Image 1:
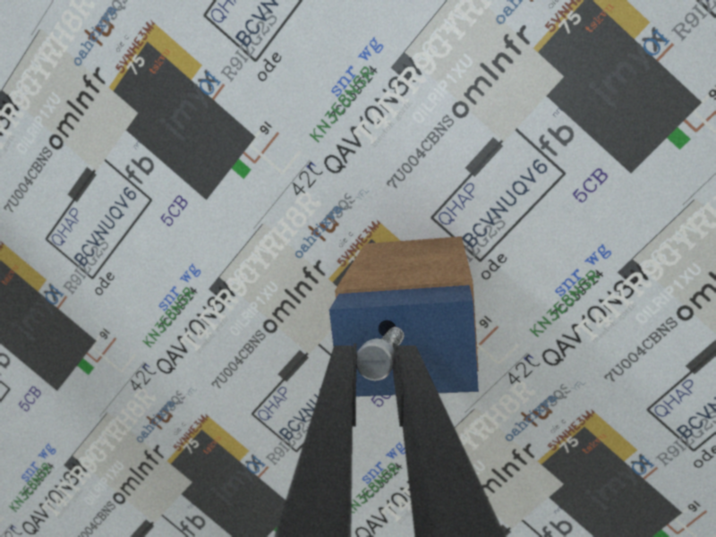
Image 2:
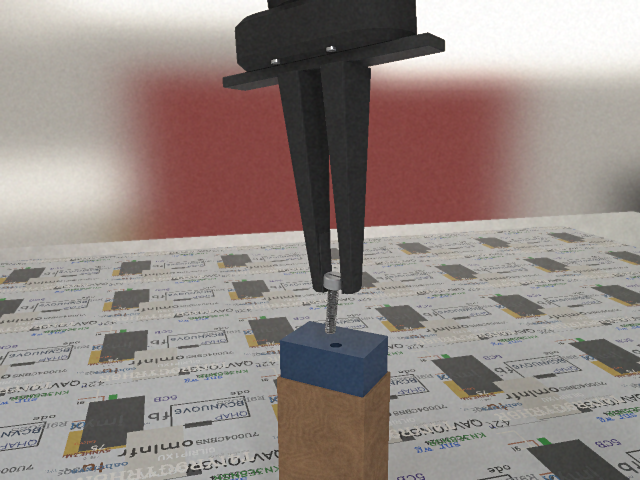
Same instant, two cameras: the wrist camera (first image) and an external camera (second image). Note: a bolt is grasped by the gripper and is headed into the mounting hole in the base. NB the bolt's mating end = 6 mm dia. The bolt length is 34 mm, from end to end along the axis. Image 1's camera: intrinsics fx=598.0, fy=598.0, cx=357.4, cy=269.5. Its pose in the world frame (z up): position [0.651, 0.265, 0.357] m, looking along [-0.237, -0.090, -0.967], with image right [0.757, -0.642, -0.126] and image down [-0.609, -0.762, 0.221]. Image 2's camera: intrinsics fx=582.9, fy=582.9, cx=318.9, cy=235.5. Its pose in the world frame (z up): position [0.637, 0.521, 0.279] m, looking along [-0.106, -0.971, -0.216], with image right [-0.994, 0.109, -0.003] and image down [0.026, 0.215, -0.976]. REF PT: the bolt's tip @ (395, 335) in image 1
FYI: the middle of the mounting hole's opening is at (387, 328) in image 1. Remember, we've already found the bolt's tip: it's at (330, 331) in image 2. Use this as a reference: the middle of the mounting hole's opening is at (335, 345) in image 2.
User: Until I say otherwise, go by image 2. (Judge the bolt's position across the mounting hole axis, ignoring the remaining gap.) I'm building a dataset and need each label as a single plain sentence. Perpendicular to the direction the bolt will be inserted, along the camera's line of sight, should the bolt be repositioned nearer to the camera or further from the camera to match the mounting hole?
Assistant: It should be repositioned nearer to the camera.
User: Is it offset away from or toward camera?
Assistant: Away
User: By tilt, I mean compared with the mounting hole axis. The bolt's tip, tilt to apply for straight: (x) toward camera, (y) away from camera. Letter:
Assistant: x
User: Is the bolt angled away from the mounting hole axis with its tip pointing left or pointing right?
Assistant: Left
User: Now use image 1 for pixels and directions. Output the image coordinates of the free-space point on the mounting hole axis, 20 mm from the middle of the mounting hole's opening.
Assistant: (382, 348)
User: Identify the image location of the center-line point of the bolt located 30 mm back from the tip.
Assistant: (376, 358)
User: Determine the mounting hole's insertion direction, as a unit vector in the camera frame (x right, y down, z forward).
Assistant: [0.13, -0.22, 0.97]
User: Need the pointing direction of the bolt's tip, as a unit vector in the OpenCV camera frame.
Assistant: [0.26, -0.13, 0.96]
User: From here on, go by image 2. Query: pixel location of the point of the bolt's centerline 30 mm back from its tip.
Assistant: (333, 282)
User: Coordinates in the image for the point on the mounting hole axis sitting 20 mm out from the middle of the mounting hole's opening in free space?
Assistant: (335, 310)
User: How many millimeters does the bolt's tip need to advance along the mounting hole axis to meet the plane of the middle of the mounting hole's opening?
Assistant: 7.1 mm
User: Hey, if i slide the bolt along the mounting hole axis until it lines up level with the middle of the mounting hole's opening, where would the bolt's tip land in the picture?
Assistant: (330, 343)
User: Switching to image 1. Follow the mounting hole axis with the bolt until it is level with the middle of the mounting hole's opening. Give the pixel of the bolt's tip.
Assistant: (397, 328)
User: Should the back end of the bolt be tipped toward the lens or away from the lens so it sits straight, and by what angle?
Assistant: Away from the lens, 3°
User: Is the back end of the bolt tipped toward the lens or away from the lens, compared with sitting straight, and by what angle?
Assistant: Toward the lens, 3°
